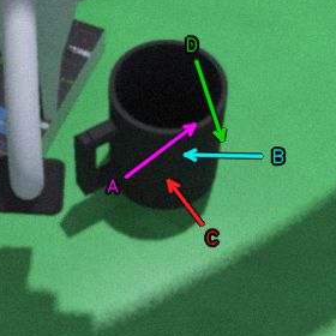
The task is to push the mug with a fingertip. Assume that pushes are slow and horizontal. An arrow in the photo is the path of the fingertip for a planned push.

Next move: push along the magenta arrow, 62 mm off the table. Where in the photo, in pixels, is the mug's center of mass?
(157, 135)

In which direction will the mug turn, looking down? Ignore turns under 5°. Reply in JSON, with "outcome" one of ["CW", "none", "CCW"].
{"outcome": "CCW"}
